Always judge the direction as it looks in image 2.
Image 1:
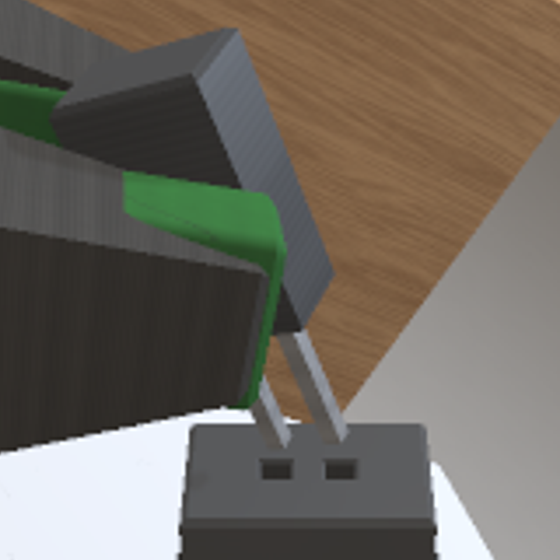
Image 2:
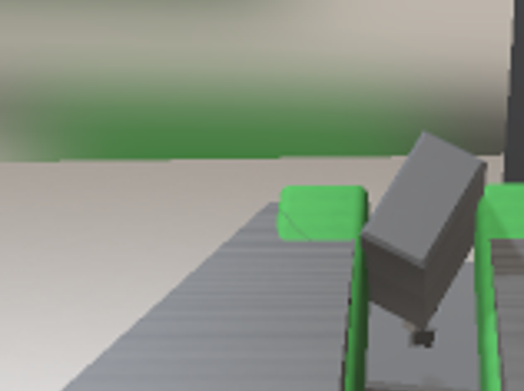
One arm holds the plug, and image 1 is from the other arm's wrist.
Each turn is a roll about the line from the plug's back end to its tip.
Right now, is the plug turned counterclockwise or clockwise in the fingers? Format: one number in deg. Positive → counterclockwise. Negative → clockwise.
-29

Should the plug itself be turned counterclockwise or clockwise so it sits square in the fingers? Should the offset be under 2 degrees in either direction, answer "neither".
counterclockwise
